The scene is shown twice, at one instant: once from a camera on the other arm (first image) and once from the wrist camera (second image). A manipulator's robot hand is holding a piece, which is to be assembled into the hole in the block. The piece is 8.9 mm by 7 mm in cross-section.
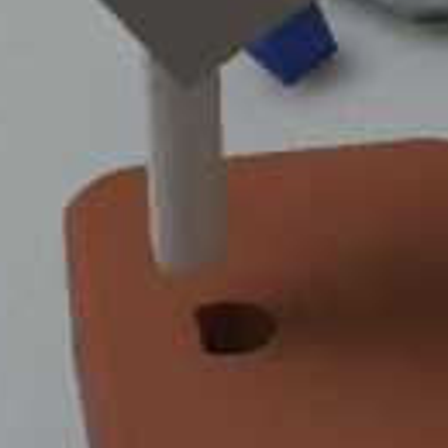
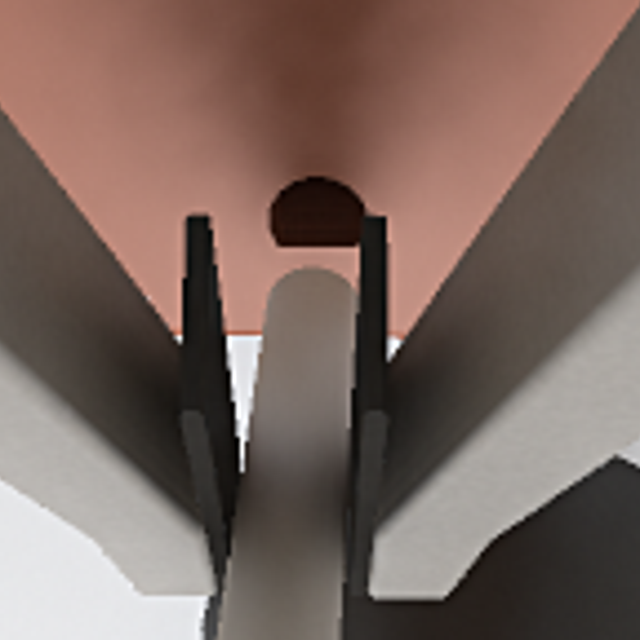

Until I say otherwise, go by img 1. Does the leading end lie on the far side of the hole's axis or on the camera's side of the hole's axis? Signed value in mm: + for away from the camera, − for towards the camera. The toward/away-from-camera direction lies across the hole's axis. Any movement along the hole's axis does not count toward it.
-0.3
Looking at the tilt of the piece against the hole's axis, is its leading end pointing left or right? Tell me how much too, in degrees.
0 degrees
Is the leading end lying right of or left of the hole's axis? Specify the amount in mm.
4.6 mm left
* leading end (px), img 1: (180, 248)
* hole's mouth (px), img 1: (228, 328)
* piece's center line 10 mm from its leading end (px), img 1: (176, 158)
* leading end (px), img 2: (313, 307)
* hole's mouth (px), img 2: (317, 220)
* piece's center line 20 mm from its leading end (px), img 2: (301, 419)
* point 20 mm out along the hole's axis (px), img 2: (312, 318)
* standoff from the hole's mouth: 9.8 mm
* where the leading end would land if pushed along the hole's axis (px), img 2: (315, 260)
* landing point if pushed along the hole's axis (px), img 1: (183, 331)
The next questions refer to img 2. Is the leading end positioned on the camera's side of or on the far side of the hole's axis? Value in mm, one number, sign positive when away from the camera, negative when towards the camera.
+4.6
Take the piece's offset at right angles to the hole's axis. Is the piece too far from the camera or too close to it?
Too far from the camera, by 4.6 mm.
